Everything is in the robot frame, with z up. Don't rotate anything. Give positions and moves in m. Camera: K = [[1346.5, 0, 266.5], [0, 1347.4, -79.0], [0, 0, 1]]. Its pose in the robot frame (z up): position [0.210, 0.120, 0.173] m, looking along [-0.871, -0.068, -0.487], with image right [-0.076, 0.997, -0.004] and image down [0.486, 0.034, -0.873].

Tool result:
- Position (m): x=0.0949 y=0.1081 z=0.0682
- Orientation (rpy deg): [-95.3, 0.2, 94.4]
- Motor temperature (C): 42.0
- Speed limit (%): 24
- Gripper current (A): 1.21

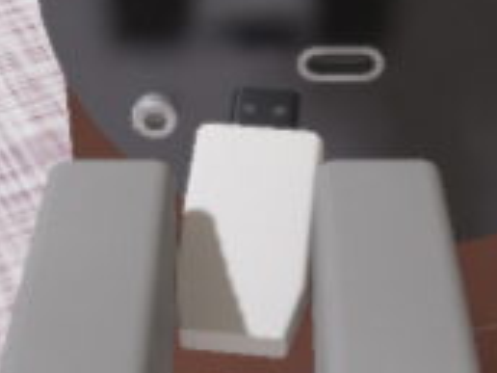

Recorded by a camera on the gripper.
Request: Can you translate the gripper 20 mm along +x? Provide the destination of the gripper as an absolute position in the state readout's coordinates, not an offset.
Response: x=0.1149 y=0.1081 z=0.0682
